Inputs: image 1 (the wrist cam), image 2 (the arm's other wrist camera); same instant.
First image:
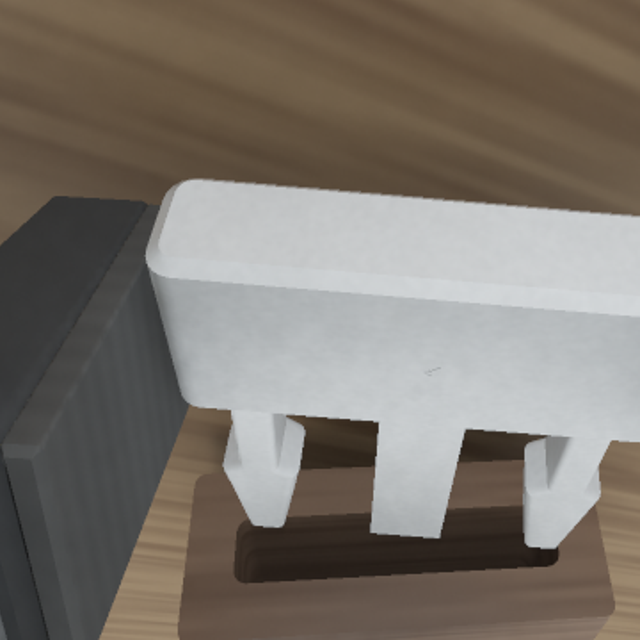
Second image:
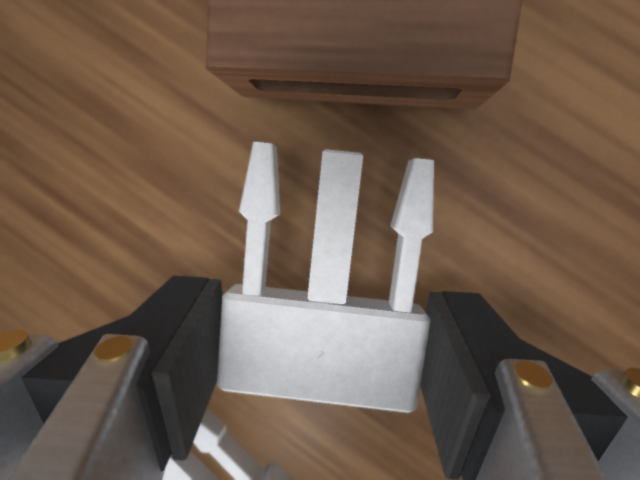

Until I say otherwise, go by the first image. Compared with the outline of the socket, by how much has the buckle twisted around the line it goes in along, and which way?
Clockwise, 6.7°.
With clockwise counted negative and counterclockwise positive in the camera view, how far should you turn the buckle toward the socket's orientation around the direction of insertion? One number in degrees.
+6.7°
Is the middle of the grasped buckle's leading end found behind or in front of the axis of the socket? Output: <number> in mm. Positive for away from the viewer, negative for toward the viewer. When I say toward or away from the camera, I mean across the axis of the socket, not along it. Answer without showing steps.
-0.4
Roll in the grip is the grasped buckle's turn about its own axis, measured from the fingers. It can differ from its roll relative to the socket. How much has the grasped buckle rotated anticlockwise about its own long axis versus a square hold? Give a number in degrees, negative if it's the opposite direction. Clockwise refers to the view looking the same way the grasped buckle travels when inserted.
0.4
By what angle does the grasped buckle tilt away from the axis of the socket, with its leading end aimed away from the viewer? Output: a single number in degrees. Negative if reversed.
-0.1
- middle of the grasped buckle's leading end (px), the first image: (406,509)
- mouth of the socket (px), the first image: (398,542)
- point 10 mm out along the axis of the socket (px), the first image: (401,511)
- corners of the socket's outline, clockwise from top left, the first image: (237,519), (550,503), (561,565), (232,584)
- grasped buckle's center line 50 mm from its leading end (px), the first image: (446,242)
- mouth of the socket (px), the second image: (351,89)
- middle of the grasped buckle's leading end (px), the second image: (342,152)
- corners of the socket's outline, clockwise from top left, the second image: (246,78), (463,88), (453,100), (258,90)
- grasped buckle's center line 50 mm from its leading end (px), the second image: (316,390)
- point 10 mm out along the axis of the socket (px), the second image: (346,143)
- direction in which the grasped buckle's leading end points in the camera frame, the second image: [0.10, -0.98, -0.14]
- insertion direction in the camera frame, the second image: [0.09, -0.99, -0.14]
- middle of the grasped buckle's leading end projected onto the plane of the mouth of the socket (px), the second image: (348,88)
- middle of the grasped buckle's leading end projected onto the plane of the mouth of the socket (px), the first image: (402,546)
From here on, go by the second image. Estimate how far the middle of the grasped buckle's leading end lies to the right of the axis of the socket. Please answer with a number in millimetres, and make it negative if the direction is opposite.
-0.5
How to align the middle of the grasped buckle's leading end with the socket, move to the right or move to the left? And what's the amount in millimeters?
right, 0.5 mm
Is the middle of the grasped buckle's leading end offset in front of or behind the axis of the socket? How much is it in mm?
in front, 0.5 mm
